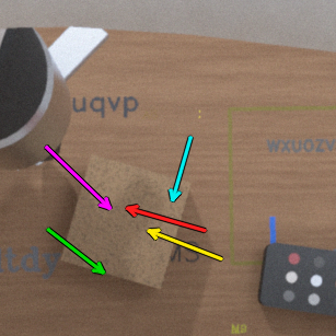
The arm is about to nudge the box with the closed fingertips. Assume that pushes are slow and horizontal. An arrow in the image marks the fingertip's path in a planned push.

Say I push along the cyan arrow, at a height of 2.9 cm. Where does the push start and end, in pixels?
From (190, 137) to (172, 199)

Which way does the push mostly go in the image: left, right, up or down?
down

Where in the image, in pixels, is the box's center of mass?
(128, 224)

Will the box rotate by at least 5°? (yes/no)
yes
